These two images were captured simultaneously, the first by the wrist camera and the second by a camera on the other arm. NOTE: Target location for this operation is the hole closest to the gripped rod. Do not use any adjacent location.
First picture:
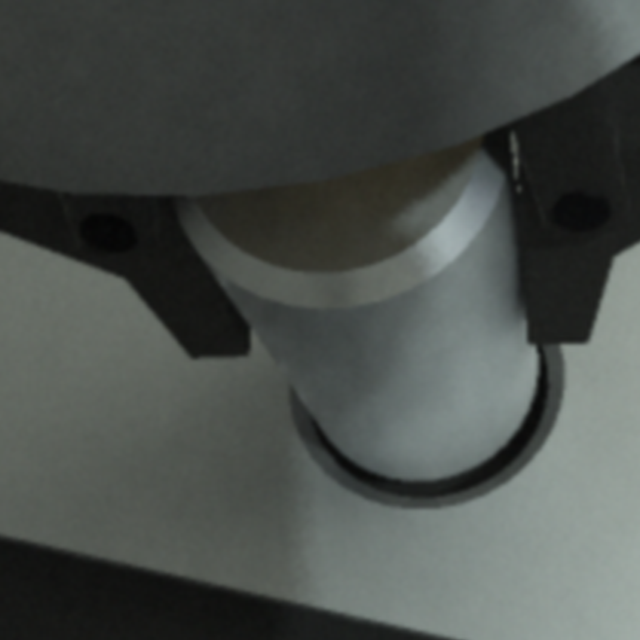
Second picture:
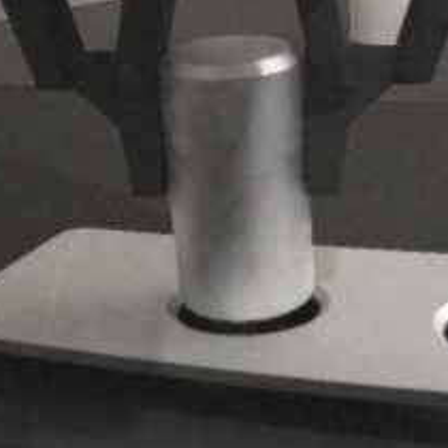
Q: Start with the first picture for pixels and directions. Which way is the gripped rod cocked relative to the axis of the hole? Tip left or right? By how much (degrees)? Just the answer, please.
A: Right, 2°
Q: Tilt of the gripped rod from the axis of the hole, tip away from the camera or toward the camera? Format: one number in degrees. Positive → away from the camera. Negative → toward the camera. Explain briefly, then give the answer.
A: If it were straight, the gripped rod would be seen about 27° from end-on
It's seen about 22° from end-on
Its rear end leans 27 - 22 = 5° toward the camera, so its tip points away from the camera
So: 5
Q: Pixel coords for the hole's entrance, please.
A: [425, 378]
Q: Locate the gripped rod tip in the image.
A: [423, 375]
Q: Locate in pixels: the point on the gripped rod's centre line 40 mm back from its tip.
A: [362, 213]
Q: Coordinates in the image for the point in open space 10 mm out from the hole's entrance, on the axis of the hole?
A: [415, 340]
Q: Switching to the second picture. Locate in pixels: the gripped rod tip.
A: [247, 296]
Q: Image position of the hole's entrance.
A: [248, 302]
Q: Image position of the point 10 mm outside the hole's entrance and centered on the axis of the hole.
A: [246, 257]
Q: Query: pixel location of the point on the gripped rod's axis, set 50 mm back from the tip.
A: [230, 65]
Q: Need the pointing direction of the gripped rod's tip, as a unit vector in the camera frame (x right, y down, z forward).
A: [0.06, 0.95, 0.29]
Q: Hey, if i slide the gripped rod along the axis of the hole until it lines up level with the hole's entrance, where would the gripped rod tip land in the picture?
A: [247, 302]
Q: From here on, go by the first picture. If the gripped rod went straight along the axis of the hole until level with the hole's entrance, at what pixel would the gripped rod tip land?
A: [424, 379]
